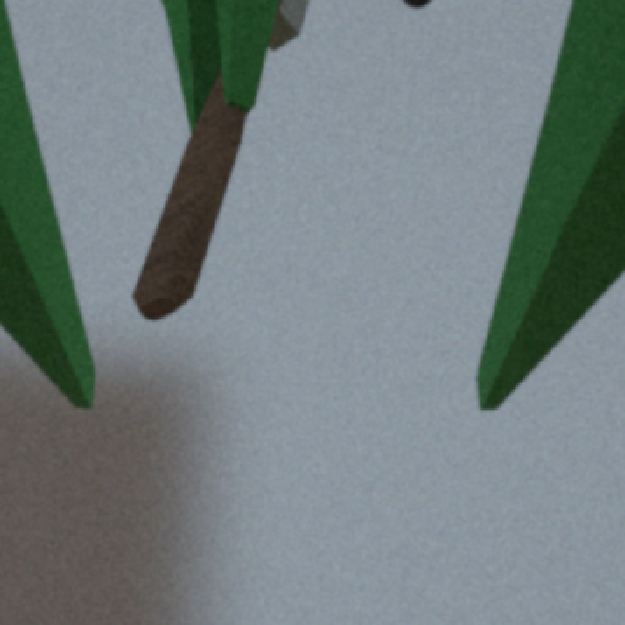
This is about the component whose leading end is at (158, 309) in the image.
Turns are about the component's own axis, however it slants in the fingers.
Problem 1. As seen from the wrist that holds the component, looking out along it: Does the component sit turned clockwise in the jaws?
no

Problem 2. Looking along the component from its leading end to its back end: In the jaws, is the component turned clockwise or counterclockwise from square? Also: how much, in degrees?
clockwise, 15°
